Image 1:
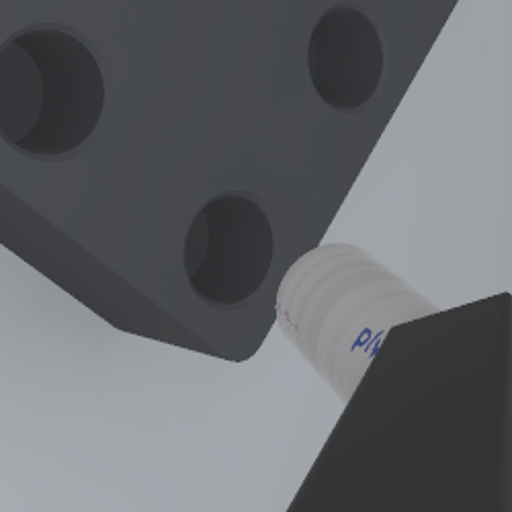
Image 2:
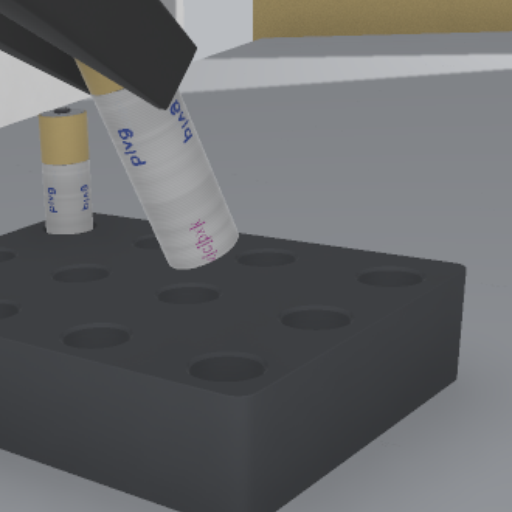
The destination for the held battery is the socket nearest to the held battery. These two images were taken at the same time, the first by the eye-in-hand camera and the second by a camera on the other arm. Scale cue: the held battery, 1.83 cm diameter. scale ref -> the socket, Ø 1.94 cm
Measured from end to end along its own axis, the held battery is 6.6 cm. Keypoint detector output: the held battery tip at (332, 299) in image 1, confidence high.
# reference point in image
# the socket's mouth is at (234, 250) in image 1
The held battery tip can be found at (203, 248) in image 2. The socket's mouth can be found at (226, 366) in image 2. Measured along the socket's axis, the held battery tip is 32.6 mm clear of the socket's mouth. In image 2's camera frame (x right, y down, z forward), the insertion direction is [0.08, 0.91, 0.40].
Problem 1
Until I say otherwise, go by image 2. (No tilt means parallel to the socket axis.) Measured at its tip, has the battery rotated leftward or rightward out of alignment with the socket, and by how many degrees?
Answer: Rightward, 20.3°
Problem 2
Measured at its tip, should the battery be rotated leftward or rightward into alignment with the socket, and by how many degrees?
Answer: Leftward, 20.3°
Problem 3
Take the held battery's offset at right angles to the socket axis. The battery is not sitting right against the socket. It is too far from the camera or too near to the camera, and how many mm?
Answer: Too near to the camera, by 4.2 mm.
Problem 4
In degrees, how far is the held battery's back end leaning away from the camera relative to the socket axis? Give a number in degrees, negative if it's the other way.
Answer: -11.2
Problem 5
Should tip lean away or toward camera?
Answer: toward
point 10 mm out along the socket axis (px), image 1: (269, 256)
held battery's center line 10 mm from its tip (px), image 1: (355, 321)
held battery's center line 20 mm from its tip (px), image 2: (172, 178)
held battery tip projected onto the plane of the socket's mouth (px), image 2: (205, 372)
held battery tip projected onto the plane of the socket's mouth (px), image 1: (207, 275)
